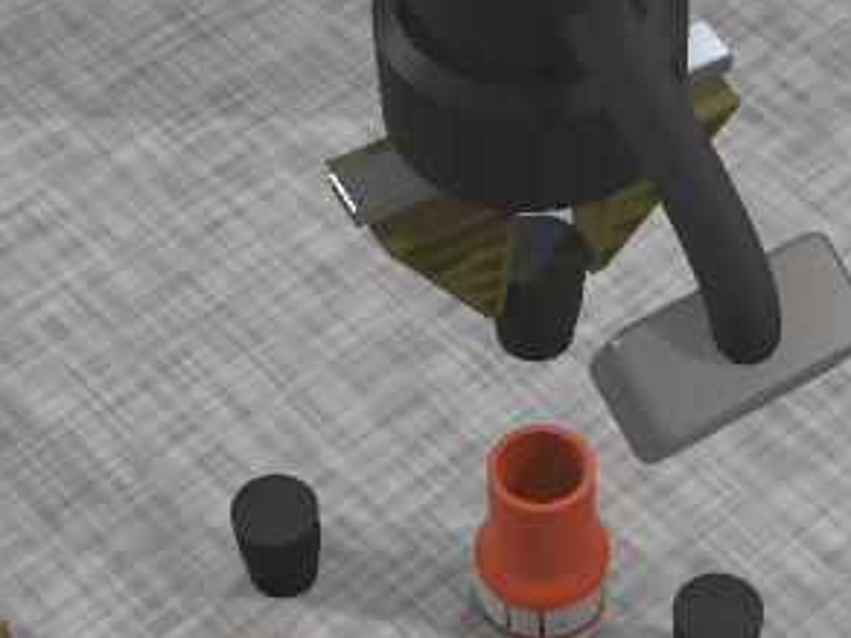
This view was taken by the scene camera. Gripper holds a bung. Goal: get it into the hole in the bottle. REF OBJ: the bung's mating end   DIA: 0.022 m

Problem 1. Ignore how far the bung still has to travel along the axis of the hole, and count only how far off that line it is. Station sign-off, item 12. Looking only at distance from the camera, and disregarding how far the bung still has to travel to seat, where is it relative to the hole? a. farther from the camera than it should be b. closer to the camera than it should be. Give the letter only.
a
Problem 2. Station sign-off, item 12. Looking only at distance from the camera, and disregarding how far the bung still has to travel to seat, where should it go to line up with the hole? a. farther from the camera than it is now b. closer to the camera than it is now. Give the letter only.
b
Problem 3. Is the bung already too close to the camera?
No
